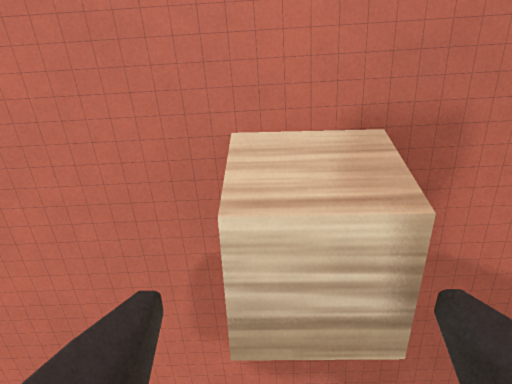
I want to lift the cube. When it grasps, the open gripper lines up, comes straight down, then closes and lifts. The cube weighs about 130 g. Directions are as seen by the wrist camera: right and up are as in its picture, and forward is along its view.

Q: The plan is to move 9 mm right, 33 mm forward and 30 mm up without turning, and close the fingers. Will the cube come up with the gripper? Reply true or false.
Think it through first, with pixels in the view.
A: Open fingertips: (201, 208) and (423, 206)
Their height above the table: 11 mm
Way in: clear.
The fingers overlap it by 48 mm from their tips.
Width at the pads: 59 mm
Once gripped, the pads press on it head-on.
Weight: about 130 g
Center of mass: (312, 238), 2 mm horizontally from the middle of where it's gripped
The pads can hold that.
Answer: true
